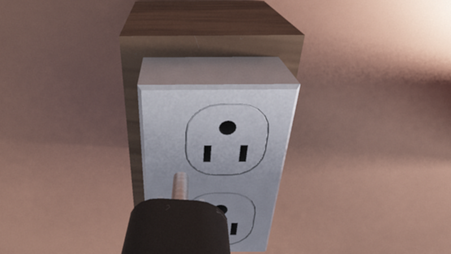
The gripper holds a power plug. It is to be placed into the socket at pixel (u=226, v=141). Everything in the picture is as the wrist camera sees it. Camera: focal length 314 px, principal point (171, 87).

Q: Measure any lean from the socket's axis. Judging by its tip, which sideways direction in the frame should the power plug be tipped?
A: Left

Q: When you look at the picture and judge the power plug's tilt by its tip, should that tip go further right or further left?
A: The tip should go further left.

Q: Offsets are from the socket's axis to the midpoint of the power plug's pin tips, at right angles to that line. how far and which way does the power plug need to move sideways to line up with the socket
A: 16.6 mm right

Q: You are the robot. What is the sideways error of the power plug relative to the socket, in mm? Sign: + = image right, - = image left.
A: -16.6 mm

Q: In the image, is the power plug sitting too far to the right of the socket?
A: No

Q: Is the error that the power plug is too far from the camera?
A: Yes

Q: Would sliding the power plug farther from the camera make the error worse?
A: Yes
